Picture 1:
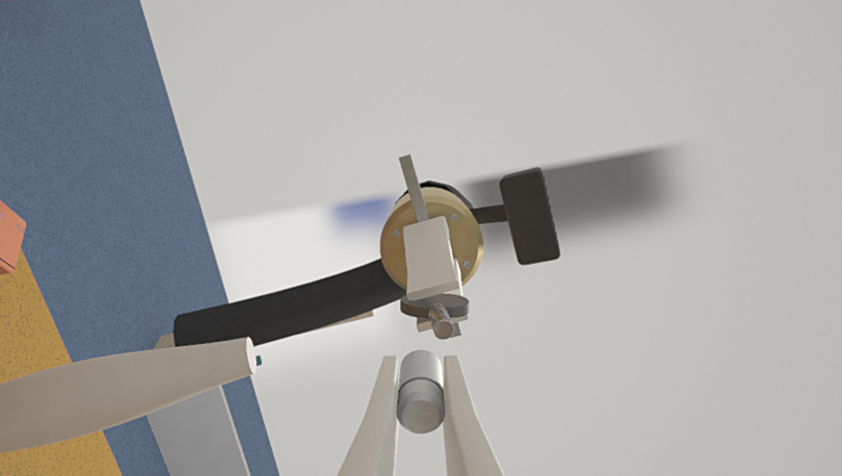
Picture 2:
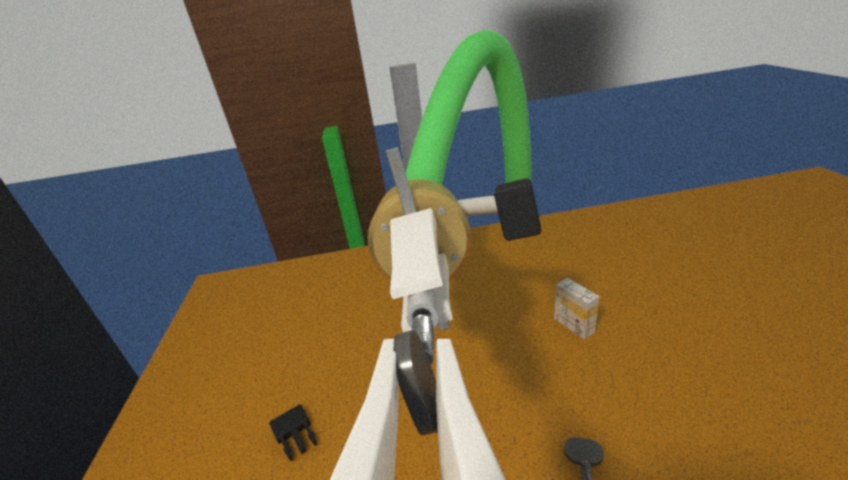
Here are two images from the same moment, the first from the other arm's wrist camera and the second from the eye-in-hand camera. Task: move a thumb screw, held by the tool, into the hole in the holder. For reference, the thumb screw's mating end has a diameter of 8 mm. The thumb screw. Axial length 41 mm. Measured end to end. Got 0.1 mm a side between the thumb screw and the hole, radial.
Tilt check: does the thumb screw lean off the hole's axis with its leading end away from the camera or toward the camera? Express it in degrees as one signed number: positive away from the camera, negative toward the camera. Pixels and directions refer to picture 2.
-5

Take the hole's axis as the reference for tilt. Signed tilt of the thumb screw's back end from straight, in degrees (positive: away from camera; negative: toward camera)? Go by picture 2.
+5°

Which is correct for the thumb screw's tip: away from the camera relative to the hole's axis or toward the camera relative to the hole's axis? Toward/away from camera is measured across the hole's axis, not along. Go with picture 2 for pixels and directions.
toward

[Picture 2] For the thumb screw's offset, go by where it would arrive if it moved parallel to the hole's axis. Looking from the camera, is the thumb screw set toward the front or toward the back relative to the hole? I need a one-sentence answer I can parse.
It is set toward the front.

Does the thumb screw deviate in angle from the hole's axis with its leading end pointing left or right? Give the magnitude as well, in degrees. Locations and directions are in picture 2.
right, 3°
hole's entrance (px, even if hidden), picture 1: (420, 368)
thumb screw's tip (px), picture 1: (443, 330)
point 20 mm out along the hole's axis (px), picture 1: (420, 339)
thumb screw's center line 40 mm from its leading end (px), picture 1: (432, 298)
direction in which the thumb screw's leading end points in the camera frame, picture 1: [0.08, 0.15, -0.99]
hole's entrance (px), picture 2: (422, 318)
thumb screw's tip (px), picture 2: (422, 323)
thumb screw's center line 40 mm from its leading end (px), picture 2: (417, 405)
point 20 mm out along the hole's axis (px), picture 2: (423, 342)
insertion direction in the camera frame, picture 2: [-0.02, -0.27, 0.96]
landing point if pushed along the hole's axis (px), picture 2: (422, 298)
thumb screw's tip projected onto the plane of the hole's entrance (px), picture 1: (447, 361)

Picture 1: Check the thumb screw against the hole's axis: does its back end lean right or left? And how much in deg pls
left, 5°

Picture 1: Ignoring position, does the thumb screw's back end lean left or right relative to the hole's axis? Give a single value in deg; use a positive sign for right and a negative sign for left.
-5
